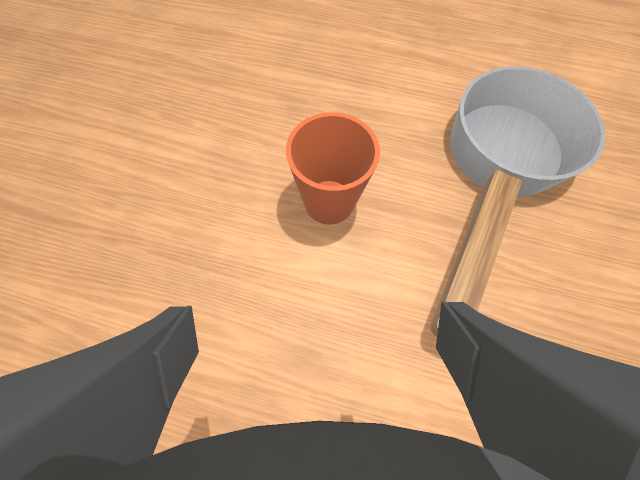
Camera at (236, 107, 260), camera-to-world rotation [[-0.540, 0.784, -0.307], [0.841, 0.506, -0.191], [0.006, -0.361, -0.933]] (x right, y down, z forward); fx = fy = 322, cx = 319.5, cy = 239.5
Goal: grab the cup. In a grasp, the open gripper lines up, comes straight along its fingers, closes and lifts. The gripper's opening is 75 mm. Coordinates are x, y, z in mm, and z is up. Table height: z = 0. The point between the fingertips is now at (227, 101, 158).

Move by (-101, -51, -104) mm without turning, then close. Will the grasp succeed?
Yes
